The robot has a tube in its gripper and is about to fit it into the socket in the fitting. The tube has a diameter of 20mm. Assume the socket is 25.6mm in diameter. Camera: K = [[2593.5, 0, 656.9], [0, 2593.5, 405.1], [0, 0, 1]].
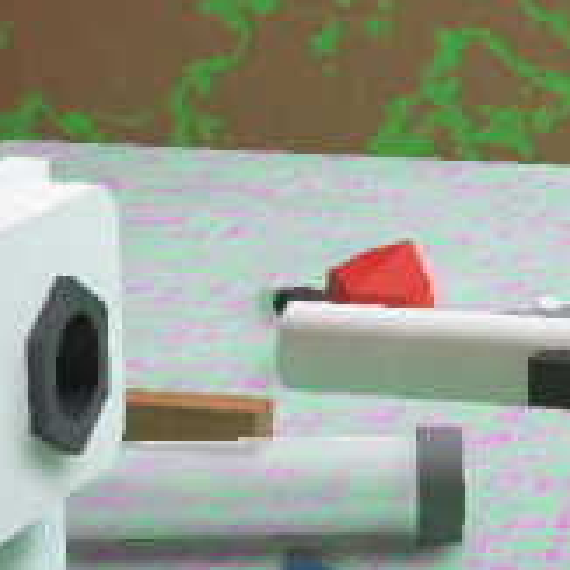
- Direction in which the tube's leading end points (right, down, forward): [-0.98, -0.07, 0.18]
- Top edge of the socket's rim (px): (81, 311)
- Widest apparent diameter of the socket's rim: 111 px
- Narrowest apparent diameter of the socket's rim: 44 px
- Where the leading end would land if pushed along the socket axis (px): (75, 330)
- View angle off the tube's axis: 72 degrees
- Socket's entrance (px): (78, 367)
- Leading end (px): (291, 345)
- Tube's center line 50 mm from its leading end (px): (507, 360)
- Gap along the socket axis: 51.3 mm
